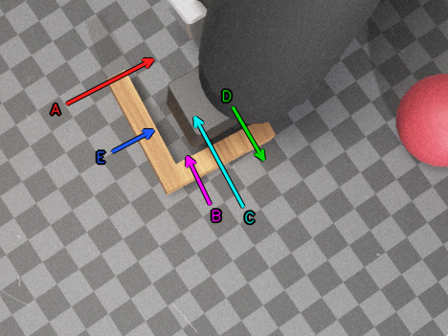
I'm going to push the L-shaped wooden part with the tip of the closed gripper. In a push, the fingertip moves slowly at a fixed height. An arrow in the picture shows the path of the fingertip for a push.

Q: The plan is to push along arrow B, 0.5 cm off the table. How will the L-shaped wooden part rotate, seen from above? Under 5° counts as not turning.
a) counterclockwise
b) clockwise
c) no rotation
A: c

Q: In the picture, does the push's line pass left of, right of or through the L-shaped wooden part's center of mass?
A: Through it

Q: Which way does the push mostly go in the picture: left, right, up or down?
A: up

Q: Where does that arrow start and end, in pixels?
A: From (209, 203) to (187, 157)
